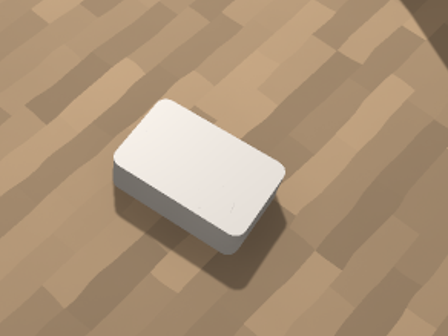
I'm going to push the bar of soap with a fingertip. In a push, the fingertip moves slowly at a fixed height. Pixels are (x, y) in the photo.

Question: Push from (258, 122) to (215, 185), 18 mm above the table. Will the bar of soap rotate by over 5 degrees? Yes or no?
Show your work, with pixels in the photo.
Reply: In the photo, it goes mostly down.
The center of mass is at (196, 175). Projected to the push's height, it's at (197, 168).
The push's line passes right of the center of mass.
Pushing down, right of the center of mass, turns it clockwise.
Answer: Yes
